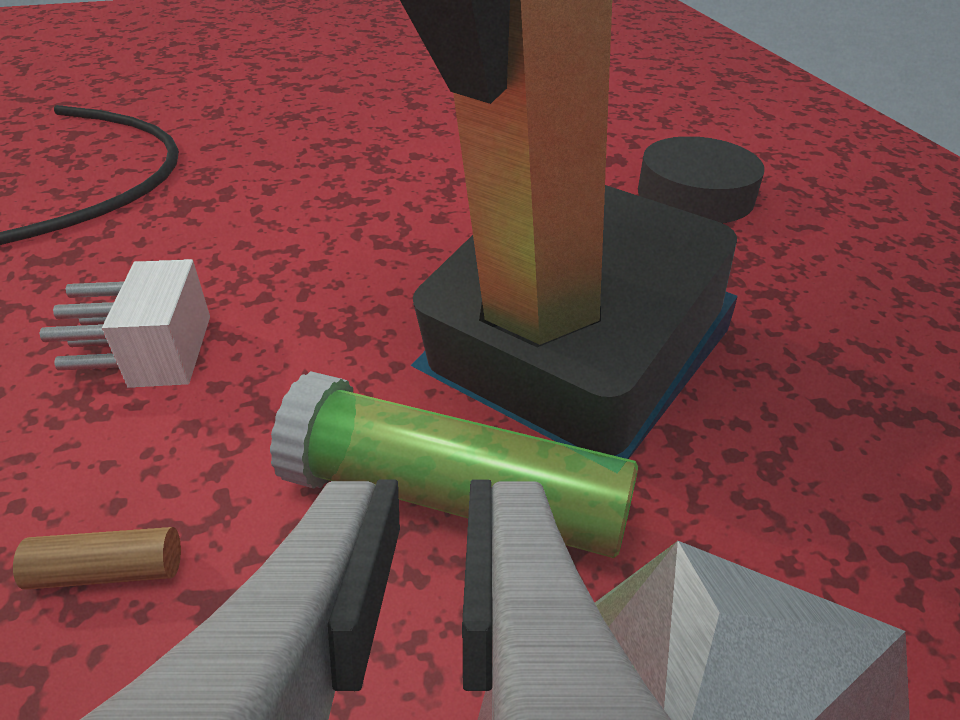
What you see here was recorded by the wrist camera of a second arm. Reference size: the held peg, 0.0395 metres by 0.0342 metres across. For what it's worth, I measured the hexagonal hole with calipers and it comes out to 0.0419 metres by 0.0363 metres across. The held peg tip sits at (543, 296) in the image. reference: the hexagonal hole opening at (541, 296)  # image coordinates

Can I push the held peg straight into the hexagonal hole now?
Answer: Yes. It's lined up and straight, so push it straight in.
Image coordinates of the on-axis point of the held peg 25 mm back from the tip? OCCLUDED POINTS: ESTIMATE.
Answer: (540, 232)
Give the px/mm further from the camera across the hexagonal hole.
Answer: 2.3
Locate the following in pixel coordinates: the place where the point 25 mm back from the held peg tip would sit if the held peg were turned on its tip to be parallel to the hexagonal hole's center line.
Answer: (540, 232)
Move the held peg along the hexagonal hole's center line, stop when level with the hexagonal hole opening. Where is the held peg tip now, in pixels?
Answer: (543, 297)
